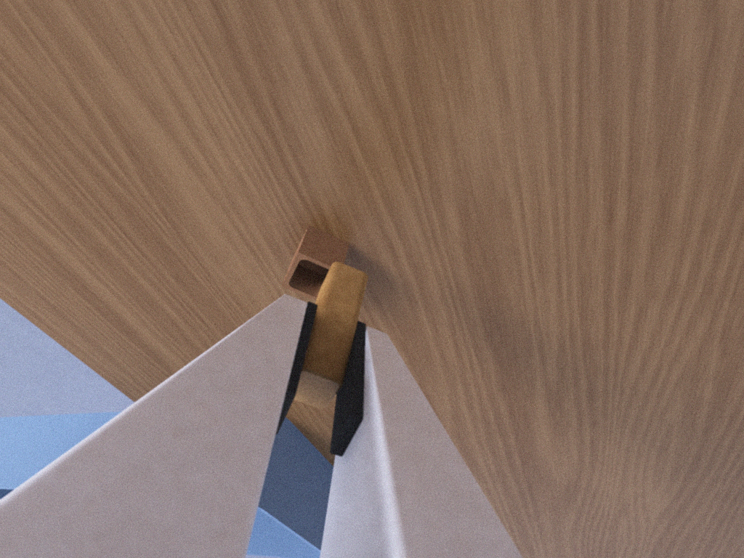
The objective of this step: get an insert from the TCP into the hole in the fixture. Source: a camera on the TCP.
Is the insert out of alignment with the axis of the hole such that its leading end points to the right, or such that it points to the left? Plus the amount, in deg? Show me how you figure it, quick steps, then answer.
Leading end at (343, 282)
30 mm back along its center line: (315, 380)
If it were straight, that would be at (317, 383)
The difference has a component of 2.7 px to the left
At about 4.71 px/mm, that's 2.7 / 4.71 = 0.6 mm
Its rear end leans asin(0.6 / 30) = 1° that way, so its leading end points to the right
Answer: 1° right

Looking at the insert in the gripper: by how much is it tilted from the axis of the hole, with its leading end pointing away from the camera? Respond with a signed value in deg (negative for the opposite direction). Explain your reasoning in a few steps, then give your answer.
If it were straight, the insert would be seen about 48° from end-on
It's seen about 46° from end-on
Its rear end leans 48 - 46 = 2° nearer to the camera, so its leading end points further from the camera
Answer: 2

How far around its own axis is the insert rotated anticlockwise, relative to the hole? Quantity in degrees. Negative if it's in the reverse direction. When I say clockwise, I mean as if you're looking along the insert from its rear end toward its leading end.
3

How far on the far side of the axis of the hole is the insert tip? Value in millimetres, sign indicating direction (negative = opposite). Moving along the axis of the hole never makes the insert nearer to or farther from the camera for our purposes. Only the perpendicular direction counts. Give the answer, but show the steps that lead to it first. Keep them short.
Leading end at (343, 282), hole at (310, 279)
Gap along the axis ≈ 9.9 mm
Pushed straight in, it lands at (350, 256)
Its miss has a component of 33.7 px nearer to the camera
Scale that way ≈ 2.41 px/mm
Offset = 33.7 / 2.41 = 14.0 mm
Answer: -14.0

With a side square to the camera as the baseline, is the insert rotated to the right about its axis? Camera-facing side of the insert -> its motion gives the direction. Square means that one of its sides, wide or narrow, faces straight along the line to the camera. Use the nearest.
Yes

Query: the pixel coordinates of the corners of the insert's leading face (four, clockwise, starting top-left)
(335, 260), (367, 273), (351, 301), (321, 289)

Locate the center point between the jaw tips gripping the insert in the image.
(330, 328)

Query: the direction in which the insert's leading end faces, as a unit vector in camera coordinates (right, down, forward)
[0.16, -0.69, 0.71]
